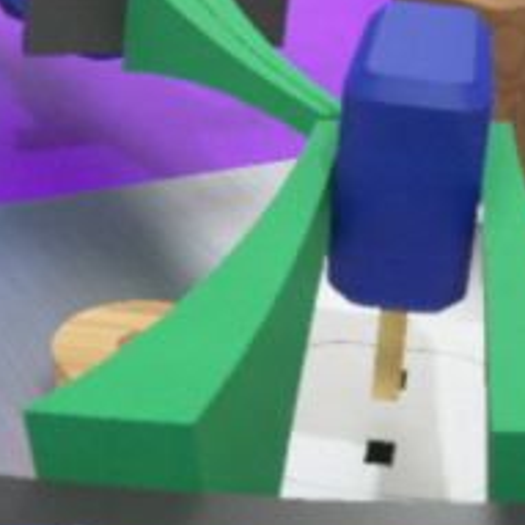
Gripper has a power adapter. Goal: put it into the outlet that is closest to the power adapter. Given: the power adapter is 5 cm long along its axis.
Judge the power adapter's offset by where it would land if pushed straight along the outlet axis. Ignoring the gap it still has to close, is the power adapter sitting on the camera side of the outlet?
Yes
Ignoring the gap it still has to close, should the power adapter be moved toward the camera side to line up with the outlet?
No
